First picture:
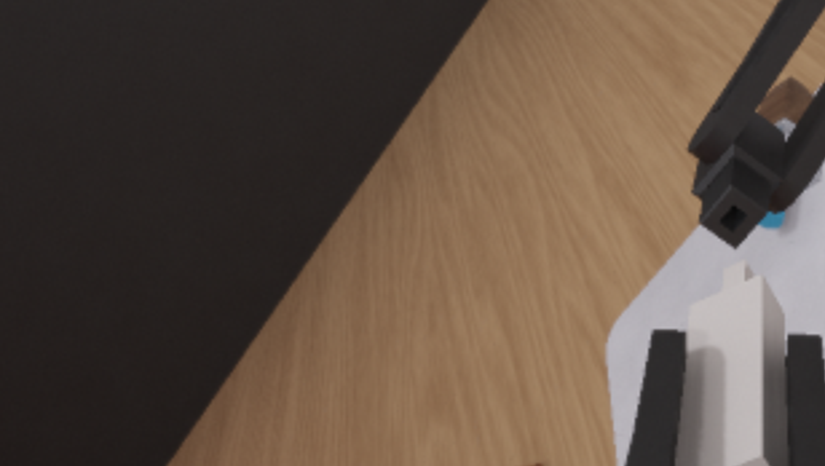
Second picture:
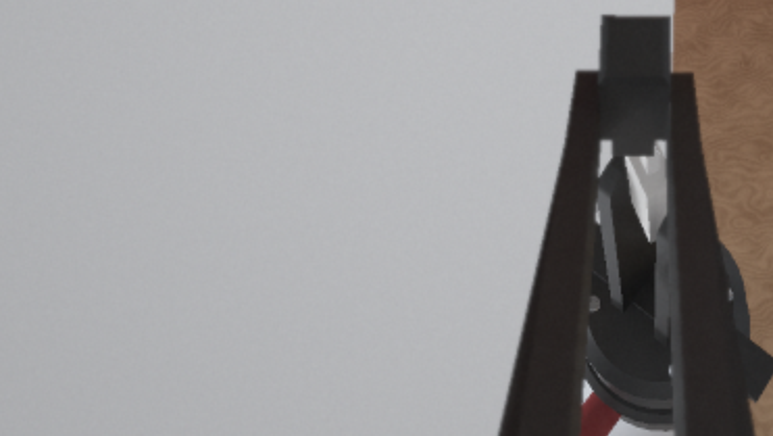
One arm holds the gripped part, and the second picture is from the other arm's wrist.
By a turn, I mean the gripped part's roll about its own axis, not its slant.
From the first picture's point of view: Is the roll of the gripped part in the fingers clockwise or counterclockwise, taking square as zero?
counterclockwise
